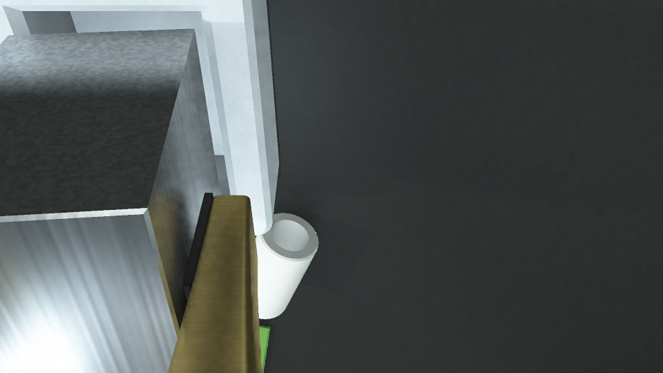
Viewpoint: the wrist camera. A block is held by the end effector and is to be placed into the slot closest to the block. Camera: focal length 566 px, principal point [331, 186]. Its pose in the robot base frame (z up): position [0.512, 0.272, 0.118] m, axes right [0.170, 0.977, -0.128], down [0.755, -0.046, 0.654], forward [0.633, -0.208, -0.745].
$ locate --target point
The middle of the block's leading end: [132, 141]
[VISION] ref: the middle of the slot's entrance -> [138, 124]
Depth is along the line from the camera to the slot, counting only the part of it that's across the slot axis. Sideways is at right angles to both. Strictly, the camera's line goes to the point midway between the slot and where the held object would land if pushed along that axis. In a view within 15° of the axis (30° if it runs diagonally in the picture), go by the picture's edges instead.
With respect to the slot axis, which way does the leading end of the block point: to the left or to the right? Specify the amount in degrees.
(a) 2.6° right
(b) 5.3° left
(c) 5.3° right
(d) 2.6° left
d
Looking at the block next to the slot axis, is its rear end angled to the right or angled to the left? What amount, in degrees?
Right, 2.6°
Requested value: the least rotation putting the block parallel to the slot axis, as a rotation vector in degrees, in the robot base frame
[5, 2, 0]
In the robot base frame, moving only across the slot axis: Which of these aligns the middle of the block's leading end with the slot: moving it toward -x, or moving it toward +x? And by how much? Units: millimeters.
0 mm
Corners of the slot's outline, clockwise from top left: [17, 15], [199, 15], [230, 207], [91, 207]
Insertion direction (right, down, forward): [0.00, -0.66, 0.75]
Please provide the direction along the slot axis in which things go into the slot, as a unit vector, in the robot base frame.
[-0.02, -0.13, -0.99]
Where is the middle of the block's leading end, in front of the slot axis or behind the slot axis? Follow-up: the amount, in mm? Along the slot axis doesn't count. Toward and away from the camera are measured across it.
0 mm
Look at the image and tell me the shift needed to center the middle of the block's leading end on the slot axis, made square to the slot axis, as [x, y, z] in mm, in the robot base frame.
[-0.4, -0.1, 0.0]
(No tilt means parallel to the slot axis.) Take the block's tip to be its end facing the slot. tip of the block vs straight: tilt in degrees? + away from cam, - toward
+5.3°
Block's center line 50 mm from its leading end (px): [59, 352]
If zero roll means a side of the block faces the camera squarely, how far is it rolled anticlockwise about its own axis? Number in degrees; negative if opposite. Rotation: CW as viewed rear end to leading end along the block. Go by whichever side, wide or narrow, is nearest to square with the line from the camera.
26.9
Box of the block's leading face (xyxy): [12, 30, 223, 230]
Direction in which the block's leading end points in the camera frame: [-0.09, -0.61, 0.78]
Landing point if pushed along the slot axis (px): [139, 126]
